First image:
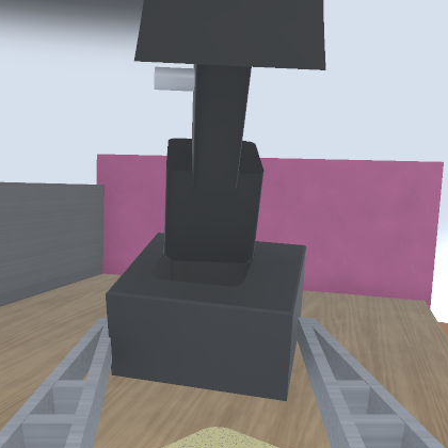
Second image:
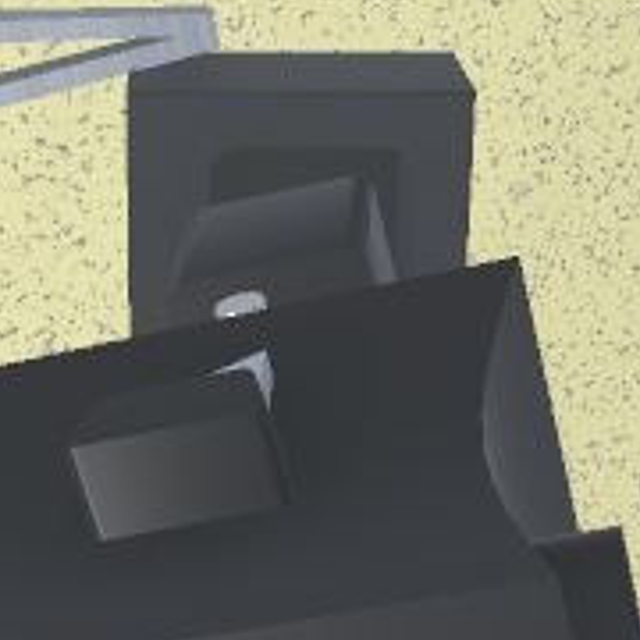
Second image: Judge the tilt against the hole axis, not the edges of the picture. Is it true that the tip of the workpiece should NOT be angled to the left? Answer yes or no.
no
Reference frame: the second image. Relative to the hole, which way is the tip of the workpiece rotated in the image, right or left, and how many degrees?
Right, 6.5 degrees
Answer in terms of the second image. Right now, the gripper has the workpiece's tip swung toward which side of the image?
Right
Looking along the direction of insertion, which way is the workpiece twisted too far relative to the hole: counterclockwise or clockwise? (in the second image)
counterclockwise
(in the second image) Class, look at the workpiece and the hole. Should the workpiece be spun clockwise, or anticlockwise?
clockwise
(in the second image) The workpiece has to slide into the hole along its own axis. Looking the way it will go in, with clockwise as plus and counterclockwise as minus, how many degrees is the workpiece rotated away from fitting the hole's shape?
-15.1°
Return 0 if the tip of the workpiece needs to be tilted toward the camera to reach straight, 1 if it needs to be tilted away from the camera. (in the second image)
1
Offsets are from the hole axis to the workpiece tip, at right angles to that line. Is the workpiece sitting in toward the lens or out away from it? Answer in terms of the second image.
out
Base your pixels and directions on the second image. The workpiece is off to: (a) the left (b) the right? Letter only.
a
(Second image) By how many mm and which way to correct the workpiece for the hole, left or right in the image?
2 mm right
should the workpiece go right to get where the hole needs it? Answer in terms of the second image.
yes
